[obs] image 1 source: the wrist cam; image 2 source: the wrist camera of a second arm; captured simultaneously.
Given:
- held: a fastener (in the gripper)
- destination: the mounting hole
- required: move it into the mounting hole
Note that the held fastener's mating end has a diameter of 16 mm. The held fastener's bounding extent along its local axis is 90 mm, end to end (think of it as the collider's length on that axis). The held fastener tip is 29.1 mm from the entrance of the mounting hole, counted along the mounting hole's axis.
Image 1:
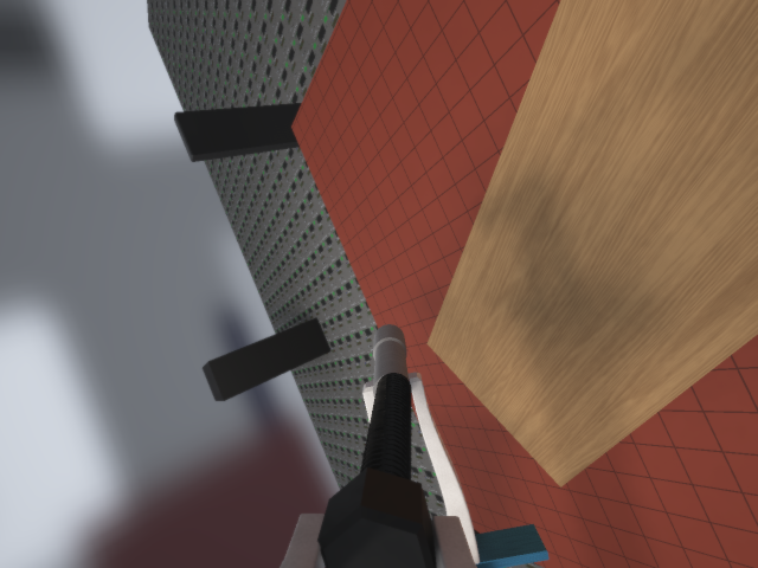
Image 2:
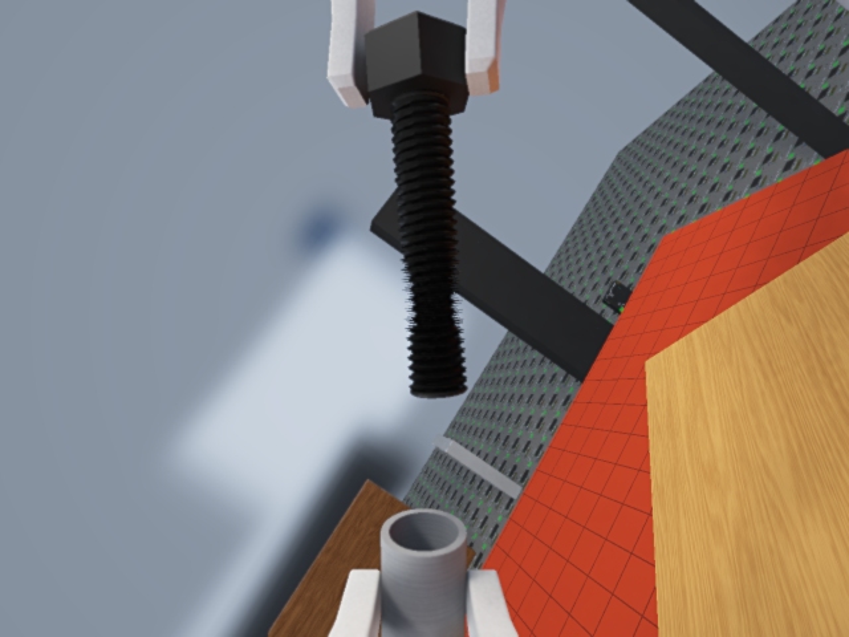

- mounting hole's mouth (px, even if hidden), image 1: (391, 391)
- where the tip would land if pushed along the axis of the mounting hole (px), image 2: (438, 498)
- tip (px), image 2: (438, 392)
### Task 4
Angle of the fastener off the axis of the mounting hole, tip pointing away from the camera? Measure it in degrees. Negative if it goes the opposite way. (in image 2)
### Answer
-1
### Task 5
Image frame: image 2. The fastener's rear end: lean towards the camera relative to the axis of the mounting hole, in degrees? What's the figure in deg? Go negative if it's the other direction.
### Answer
-1
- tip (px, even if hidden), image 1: (394, 388)
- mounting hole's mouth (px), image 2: (423, 530)
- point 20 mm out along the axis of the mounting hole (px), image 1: (392, 410)
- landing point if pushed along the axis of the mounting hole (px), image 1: (392, 363)
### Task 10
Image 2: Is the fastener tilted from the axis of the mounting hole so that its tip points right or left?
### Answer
right
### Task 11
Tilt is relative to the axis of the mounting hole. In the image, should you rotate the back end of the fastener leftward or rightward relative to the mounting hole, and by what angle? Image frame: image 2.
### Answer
Rightward, 4°
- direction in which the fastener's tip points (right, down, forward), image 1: [0.09, -0.18, 0.98]
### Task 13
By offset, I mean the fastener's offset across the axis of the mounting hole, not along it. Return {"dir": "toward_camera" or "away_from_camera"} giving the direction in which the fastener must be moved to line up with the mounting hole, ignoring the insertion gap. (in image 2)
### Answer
{"dir": "toward_camera"}
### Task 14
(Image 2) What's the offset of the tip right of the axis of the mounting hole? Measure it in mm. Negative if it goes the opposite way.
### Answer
3.6
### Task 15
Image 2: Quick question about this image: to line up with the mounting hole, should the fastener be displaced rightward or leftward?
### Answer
It should be displaced leftward.
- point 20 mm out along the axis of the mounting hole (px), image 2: (424, 447)
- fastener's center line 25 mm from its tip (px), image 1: (391, 416)
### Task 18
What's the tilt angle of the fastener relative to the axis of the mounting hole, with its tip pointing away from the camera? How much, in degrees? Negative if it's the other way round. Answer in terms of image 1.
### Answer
1
